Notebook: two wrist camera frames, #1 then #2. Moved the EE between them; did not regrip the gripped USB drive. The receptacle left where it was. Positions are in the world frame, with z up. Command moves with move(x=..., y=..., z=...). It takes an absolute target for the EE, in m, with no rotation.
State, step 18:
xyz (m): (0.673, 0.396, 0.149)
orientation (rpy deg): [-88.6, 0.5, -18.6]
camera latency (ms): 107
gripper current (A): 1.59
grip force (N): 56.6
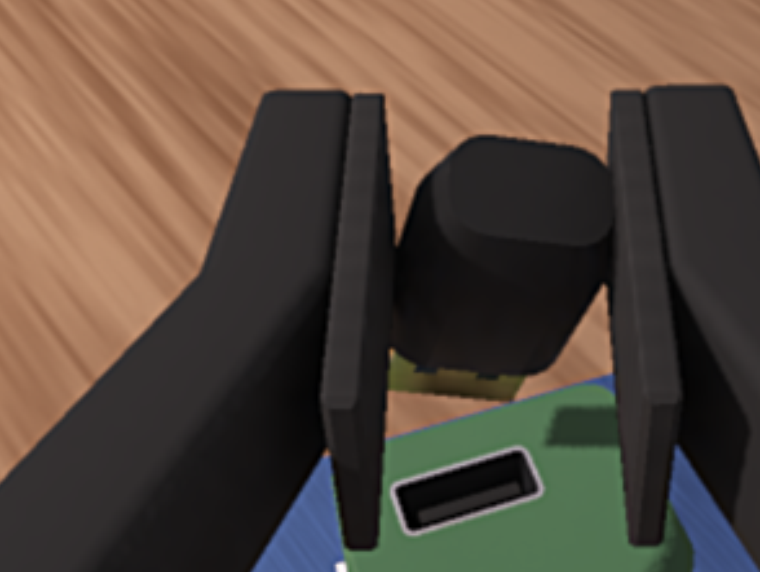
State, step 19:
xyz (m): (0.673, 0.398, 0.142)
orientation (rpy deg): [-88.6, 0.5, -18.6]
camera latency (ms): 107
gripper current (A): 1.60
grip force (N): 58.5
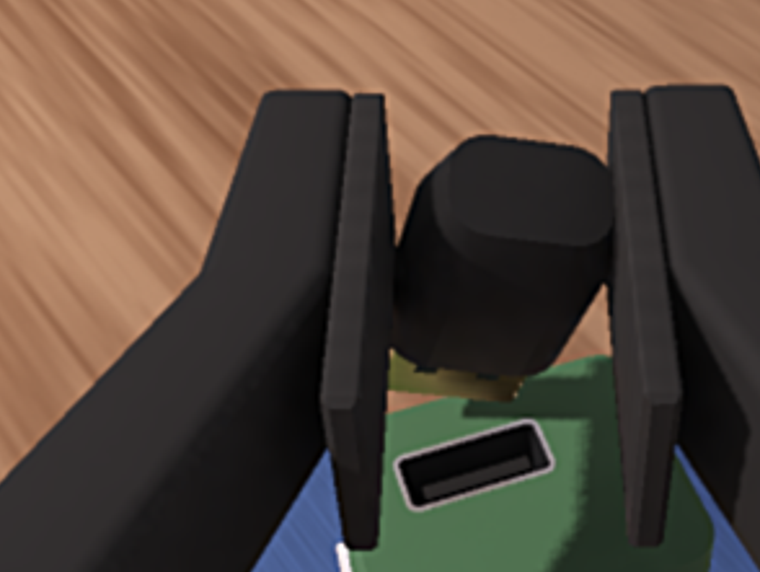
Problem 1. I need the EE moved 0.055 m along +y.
move(x=0.673, y=0.453, z=0.142)
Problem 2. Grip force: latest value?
58.5 N
